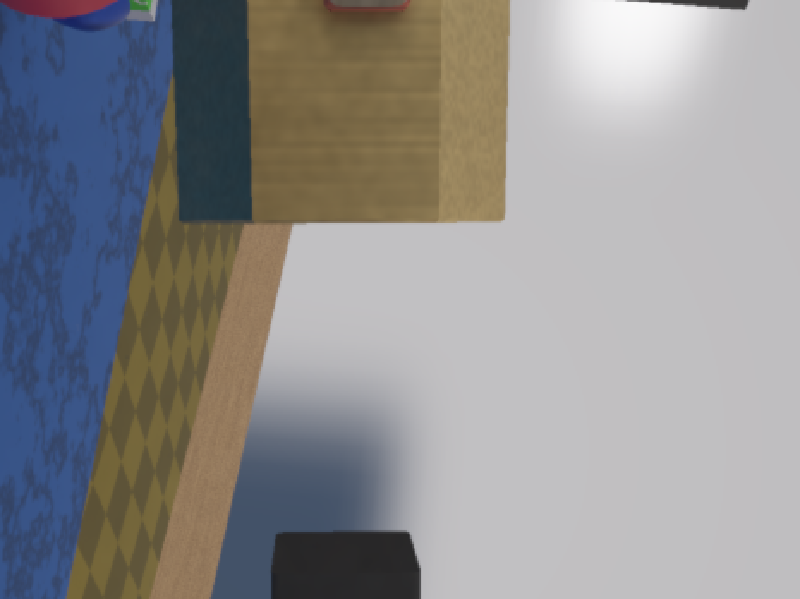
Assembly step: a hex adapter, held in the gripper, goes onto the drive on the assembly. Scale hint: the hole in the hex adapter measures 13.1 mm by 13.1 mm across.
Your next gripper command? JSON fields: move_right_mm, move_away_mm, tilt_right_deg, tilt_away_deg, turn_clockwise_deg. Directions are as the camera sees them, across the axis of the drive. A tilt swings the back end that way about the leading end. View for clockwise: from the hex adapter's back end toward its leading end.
{"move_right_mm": 0.0, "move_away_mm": 0.0, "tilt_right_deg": 0, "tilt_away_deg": 0, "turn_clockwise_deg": 0}
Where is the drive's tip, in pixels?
x=344, y=551
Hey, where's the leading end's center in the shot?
x=342, y=223
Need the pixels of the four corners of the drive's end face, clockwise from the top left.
x=276, y=532, x=409, y=530, x=421, y=572, x=270, y=574
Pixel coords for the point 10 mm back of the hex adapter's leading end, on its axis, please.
x=341, y=99
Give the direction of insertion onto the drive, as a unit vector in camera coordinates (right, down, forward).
[0.00, 0.98, 0.20]
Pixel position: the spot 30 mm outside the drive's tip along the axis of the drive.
x=342, y=208
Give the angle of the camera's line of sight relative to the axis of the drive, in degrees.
73
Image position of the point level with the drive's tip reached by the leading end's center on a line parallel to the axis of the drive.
x=344, y=551
